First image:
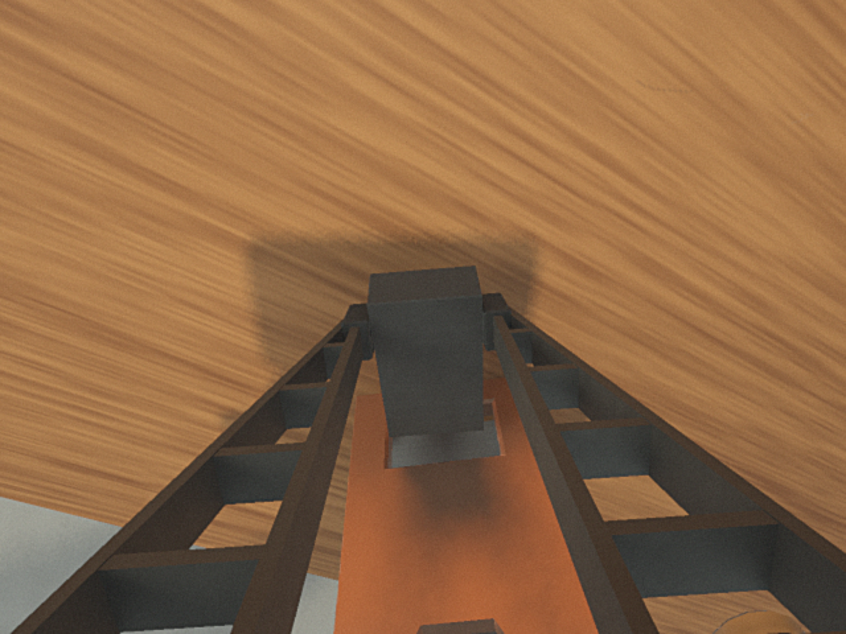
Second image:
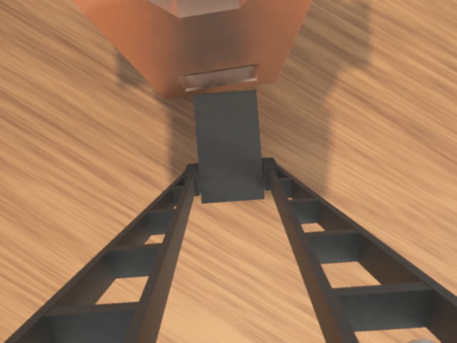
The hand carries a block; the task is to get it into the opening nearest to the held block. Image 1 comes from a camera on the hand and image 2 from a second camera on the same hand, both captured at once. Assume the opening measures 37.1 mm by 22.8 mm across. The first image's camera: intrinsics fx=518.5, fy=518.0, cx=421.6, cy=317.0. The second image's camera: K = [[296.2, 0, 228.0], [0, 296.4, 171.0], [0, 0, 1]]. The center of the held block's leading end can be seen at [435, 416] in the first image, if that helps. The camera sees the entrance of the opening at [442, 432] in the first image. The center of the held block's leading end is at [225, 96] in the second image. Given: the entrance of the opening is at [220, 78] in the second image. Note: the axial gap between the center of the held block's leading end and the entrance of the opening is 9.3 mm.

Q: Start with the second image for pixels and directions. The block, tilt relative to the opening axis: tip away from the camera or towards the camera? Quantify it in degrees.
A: towards, 1°
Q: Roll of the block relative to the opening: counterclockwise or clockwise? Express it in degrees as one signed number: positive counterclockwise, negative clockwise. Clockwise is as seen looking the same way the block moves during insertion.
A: 0
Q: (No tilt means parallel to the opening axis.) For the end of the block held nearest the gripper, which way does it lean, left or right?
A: left
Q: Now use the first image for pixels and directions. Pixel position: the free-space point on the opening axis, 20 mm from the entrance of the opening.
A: [434, 390]
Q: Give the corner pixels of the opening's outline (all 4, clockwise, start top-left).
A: [388, 413], [491, 400], [501, 452], [387, 466]
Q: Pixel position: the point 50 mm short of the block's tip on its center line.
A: [423, 288]
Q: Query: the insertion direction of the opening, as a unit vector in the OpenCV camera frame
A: [0.14, 0.79, 0.60]
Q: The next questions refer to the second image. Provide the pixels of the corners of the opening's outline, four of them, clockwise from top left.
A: [179, 76], [258, 64], [255, 80], [187, 90]
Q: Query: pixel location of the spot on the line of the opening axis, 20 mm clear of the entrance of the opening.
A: [225, 118]
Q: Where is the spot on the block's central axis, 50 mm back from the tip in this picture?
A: [232, 196]
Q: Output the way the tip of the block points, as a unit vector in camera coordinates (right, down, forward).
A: [-0.08, -1.00, -0.01]
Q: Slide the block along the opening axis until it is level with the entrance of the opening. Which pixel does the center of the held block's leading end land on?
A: [222, 77]
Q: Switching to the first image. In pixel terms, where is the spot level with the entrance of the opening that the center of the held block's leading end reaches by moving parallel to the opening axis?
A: [438, 434]
